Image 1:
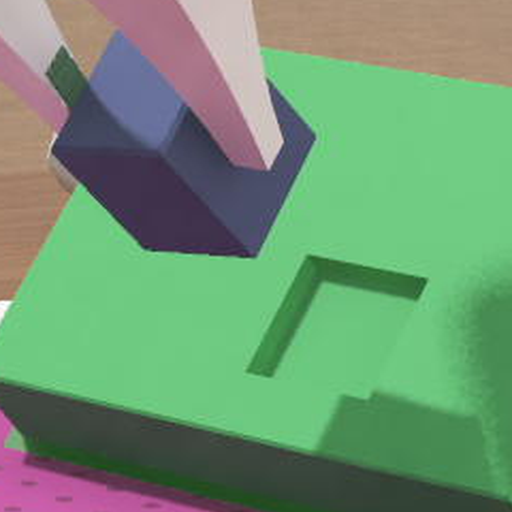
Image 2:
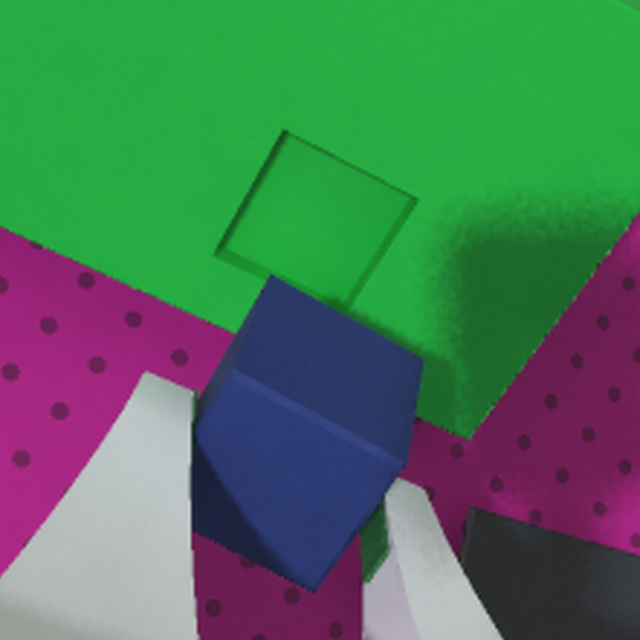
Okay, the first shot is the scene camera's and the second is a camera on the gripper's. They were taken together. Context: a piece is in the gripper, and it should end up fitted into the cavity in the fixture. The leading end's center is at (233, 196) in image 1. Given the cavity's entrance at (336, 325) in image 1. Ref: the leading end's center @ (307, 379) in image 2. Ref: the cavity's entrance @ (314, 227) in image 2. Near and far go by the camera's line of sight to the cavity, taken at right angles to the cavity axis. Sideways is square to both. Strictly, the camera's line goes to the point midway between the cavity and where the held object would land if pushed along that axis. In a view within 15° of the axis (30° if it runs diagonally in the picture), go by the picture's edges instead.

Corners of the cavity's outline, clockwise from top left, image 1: (307, 254), (429, 278), (368, 399), (245, 372)
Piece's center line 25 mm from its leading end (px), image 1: (143, 97)
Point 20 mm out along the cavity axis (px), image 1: (291, 256)
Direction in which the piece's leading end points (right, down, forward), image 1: [0.46, 0.54, 0.71]
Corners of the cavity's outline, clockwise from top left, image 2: (283, 128), (419, 199), (343, 318), (211, 255)
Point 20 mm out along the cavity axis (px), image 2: (317, 289)
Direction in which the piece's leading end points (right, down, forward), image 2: [0.13, -0.53, 0.84]
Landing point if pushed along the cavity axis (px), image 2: (304, 242)
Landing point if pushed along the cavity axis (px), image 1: (327, 340)
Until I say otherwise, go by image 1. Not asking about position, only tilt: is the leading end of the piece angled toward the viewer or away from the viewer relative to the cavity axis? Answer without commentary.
Toward
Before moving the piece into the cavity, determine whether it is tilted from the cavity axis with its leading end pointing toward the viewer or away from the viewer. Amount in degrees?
Toward, 7°
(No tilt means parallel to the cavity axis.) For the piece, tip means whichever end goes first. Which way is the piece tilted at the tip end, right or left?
Right
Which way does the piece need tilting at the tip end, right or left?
Left
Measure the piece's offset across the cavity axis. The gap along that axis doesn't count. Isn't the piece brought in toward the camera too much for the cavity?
Yes
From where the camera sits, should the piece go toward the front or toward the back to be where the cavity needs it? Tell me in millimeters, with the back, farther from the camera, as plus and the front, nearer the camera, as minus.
+1.6 mm
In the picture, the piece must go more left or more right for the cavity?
More right
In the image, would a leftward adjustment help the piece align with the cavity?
No
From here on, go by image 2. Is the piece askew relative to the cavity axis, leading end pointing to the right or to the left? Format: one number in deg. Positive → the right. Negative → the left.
9
